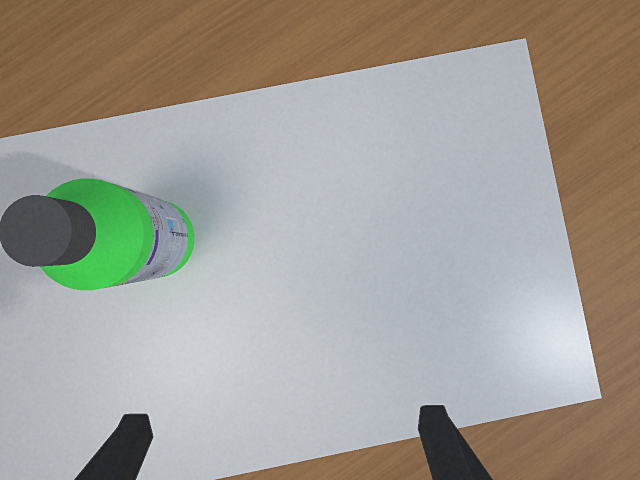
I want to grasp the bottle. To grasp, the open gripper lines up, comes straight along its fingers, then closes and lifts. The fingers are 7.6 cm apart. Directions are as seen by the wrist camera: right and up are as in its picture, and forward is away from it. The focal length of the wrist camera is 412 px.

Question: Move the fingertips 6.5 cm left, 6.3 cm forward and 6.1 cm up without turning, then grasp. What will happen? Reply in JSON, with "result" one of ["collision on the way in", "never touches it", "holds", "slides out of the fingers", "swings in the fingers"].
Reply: {"result": "collision on the way in"}

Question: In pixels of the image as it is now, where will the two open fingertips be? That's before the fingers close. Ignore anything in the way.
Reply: (62, 220) and (237, 216)

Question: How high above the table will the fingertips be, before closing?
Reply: 10.3 cm
